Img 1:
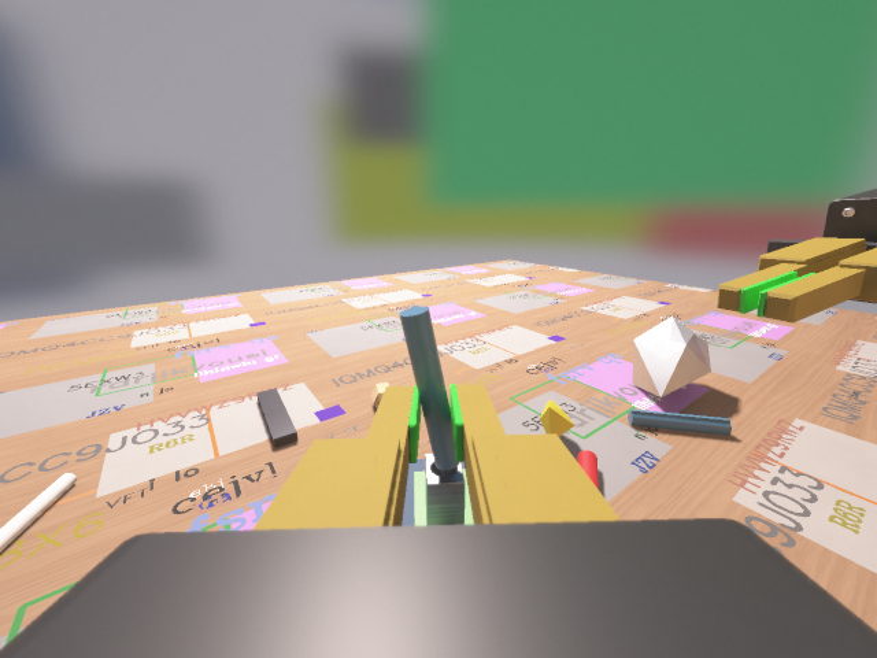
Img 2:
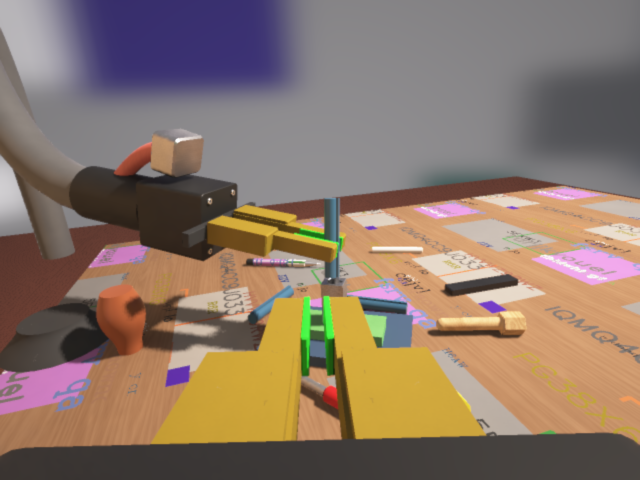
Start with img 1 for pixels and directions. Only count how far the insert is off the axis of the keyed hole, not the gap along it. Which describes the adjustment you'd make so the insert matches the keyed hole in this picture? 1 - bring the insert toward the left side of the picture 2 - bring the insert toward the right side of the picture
1

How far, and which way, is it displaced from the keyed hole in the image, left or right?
1.5 mm right

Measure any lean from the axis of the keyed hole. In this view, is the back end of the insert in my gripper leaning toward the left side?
Yes

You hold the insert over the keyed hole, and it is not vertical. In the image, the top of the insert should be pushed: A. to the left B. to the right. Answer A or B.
B

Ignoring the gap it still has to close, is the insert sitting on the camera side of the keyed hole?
Yes

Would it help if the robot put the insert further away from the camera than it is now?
Yes
